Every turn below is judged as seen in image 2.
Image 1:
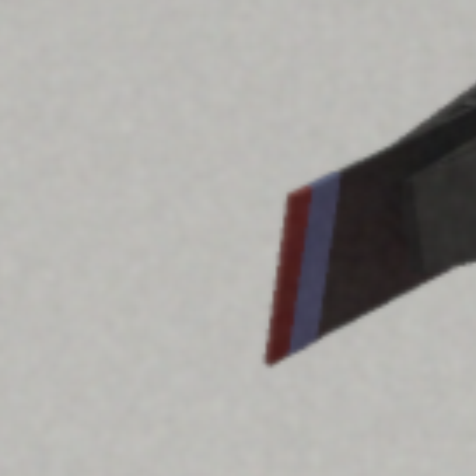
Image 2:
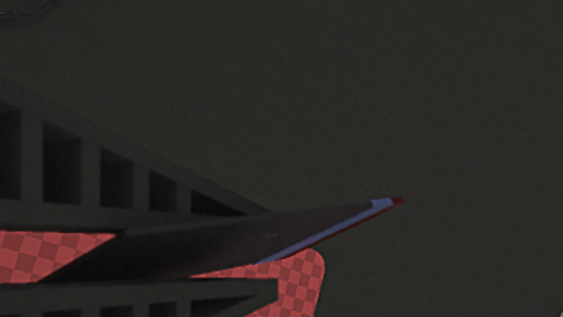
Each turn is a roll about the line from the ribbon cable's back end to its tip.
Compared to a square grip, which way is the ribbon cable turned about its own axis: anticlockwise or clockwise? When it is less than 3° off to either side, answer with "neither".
anticlockwise
